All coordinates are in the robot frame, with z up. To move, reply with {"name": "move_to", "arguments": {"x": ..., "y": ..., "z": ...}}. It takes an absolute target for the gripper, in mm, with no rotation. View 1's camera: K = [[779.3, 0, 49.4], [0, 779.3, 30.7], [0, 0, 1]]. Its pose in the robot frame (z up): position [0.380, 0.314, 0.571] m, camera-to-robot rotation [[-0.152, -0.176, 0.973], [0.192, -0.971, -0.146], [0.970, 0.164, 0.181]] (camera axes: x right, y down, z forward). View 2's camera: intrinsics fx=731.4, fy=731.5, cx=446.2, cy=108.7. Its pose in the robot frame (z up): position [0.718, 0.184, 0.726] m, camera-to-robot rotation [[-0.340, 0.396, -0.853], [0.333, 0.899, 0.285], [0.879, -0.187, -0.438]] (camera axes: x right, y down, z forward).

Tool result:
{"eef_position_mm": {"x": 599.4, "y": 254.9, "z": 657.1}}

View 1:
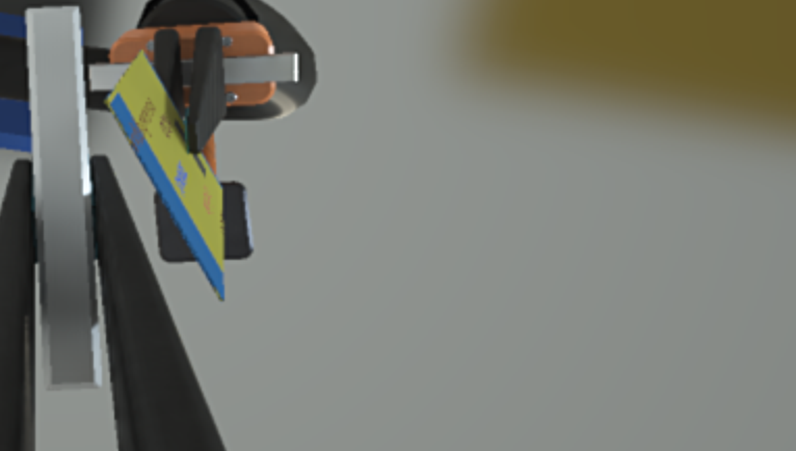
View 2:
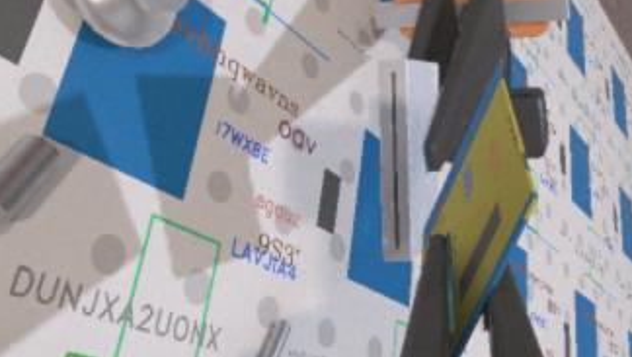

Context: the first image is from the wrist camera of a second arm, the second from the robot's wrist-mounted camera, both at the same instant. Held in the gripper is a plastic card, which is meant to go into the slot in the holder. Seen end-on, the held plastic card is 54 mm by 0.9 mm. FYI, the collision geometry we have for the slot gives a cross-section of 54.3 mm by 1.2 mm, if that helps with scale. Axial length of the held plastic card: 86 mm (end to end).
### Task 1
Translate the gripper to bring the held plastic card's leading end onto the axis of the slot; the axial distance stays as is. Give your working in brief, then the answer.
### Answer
Now at {"x": 599.4, "y": 254.9, "z": 657.1}
Move by {"x": 5.0, "y": -2.0, "z": -23.2}
x: 599.4 + 5.0 = 604.4
y: 254.9 - 2.0 = 252.9
z: 657.1 - 23.2 = 633.9
Final answer: {"name": "move_to", "arguments": {"x": 604.4, "y": 252.9, "z": 633.9}}
